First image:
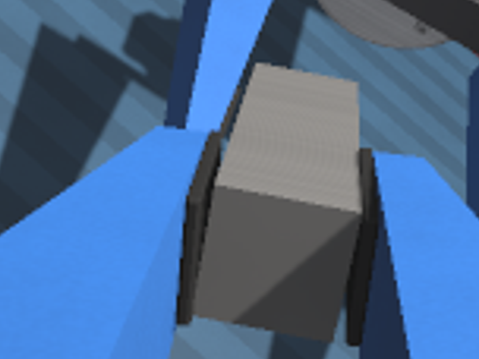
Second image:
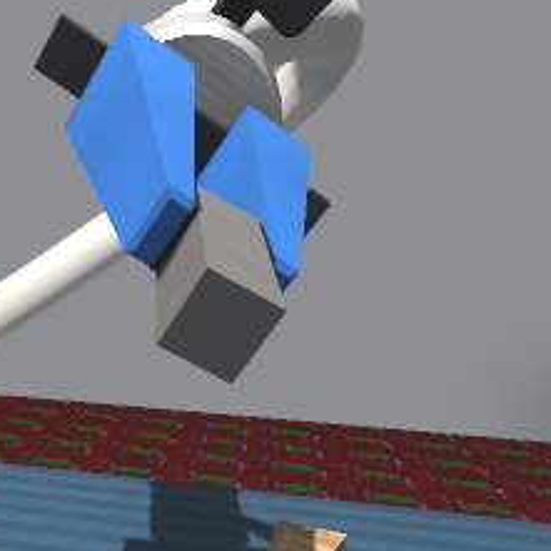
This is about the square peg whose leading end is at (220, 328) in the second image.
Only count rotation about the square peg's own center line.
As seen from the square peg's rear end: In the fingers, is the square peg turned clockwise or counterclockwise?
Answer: Clockwise
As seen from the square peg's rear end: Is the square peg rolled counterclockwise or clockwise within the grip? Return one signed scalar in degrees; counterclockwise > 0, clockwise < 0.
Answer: -4
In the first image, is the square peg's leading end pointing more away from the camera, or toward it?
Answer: Away
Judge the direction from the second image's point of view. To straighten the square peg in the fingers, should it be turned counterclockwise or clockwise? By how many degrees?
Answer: 4 degrees clockwise
